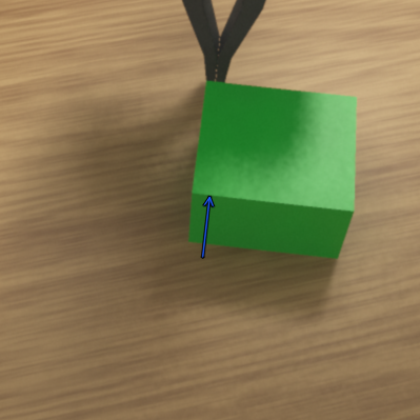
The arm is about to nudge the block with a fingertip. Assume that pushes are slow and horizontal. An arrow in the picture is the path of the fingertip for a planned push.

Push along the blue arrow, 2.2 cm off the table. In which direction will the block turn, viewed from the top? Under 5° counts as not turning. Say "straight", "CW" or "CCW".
CW

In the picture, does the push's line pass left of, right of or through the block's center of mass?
Left of it

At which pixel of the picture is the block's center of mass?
(272, 169)

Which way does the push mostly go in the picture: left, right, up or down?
up

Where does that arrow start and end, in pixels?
From (202, 256) to (209, 197)
